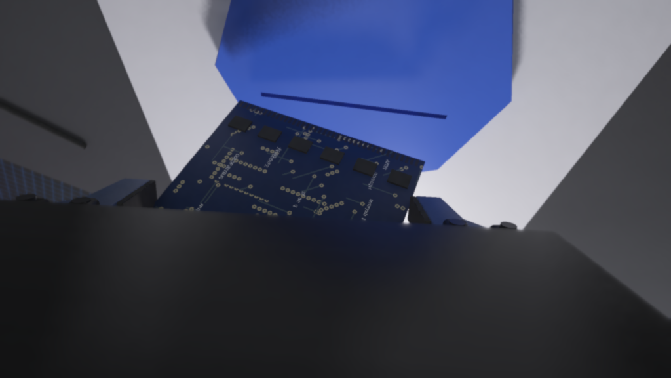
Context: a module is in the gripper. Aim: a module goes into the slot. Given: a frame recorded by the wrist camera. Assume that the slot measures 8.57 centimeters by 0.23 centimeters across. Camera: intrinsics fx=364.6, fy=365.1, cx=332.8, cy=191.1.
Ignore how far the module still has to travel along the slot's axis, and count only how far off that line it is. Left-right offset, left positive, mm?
9.0 mm
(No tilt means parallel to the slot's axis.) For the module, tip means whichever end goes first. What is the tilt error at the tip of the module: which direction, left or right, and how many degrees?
Right, 15°
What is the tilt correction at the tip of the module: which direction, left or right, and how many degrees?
Left, 15°
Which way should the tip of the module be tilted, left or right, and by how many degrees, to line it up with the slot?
Left, 15 degrees
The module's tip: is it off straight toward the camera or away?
Toward, by 8°.
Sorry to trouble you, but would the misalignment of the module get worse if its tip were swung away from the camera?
No
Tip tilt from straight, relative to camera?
8° toward the camera.
